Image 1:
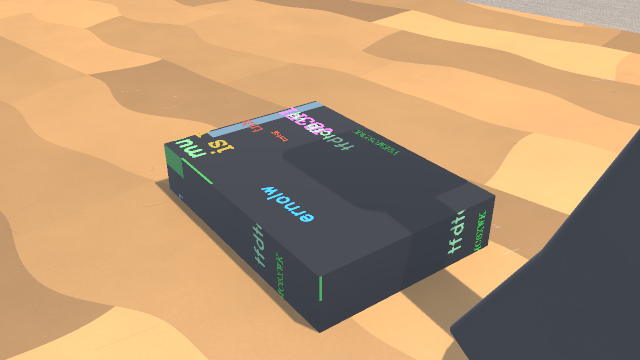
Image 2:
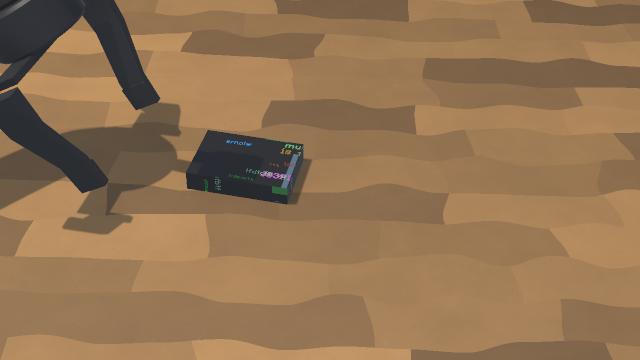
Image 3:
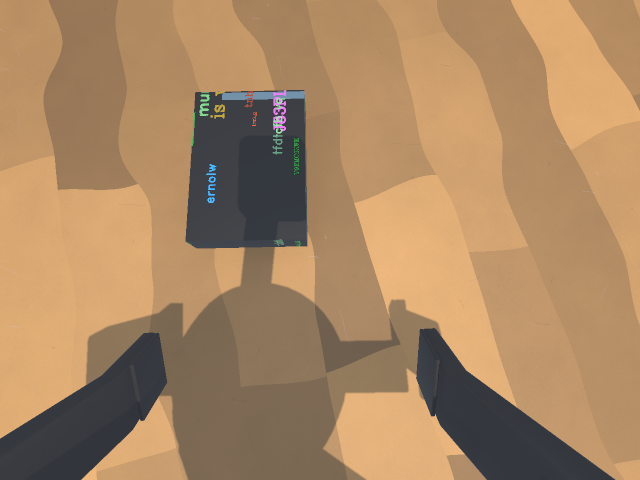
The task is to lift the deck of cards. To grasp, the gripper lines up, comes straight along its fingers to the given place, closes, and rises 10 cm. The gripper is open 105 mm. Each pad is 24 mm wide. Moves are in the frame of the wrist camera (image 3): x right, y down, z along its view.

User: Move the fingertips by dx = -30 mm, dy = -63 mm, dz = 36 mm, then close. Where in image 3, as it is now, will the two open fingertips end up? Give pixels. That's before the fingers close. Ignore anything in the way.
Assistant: [137, 213] and [341, 209]

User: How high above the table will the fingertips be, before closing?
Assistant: 10 mm

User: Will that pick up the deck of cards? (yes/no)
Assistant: yes
